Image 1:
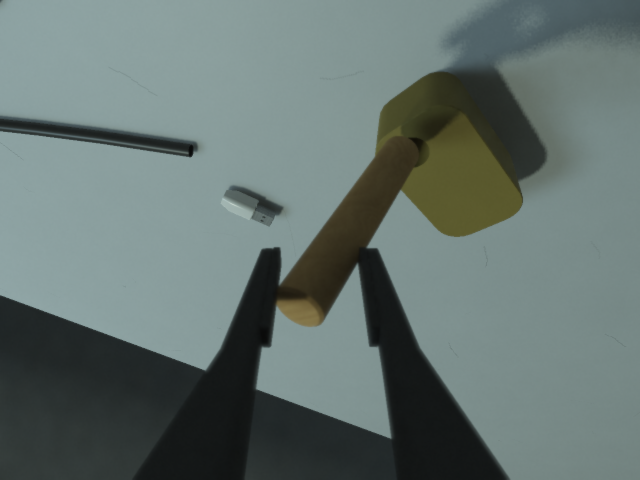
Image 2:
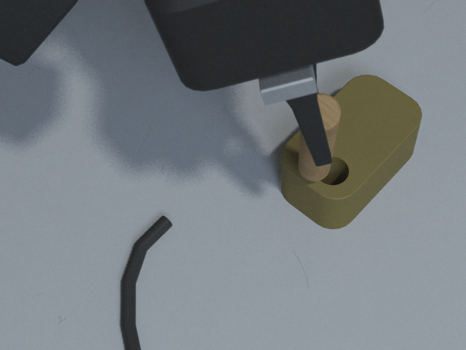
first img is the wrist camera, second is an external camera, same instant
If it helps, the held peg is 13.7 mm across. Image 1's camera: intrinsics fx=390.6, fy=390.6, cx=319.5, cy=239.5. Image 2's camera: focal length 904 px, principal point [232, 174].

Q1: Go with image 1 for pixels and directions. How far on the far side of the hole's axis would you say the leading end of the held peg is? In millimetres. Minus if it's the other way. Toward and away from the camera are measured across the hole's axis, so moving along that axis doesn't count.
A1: -9.8
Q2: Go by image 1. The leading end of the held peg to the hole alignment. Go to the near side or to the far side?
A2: far side
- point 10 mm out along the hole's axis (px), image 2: [333, 159]
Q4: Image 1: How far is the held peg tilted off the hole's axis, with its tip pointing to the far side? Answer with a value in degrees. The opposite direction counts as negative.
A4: 5
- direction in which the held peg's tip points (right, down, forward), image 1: [0.45, -0.62, 0.64]
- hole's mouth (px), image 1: [410, 153]
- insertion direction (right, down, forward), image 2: [0.04, 0.51, 0.86]
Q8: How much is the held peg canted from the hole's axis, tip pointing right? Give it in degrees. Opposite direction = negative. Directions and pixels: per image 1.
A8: 17
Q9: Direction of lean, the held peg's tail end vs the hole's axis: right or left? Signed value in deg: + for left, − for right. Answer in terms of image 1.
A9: 17
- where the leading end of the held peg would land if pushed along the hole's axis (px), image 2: [313, 182]
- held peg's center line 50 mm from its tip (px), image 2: [318, 134]
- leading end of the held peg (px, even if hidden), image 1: [401, 152]
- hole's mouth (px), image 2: [332, 170]
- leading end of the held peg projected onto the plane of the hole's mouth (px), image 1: [401, 132]
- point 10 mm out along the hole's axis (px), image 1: [410, 167]
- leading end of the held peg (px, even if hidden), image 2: [314, 166]
